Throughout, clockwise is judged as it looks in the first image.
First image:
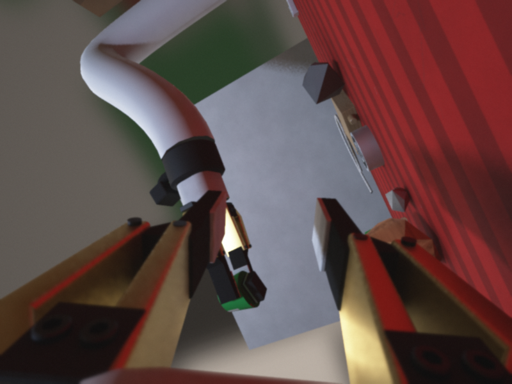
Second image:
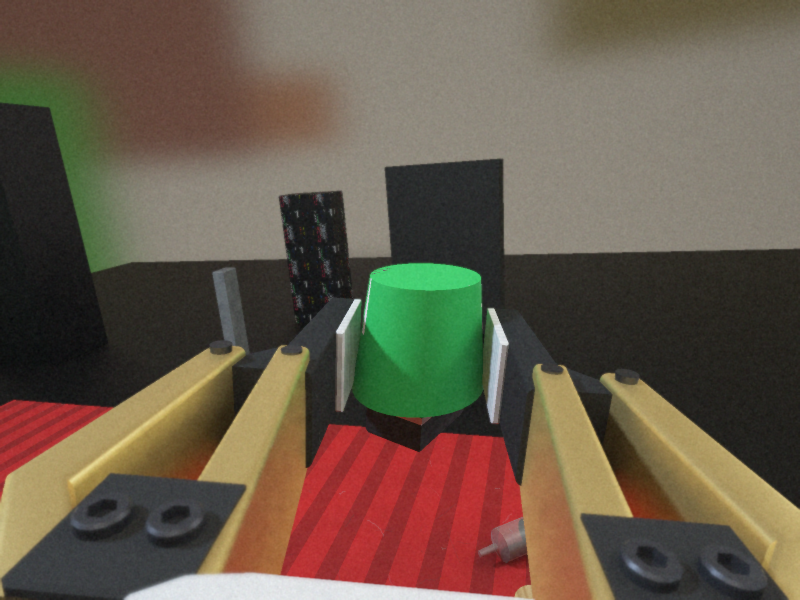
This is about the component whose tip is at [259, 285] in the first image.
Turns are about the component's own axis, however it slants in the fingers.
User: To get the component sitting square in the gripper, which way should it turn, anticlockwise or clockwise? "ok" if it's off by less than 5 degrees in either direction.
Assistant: Clockwise
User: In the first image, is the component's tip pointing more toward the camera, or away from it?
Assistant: Toward
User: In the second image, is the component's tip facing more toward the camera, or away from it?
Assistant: Away
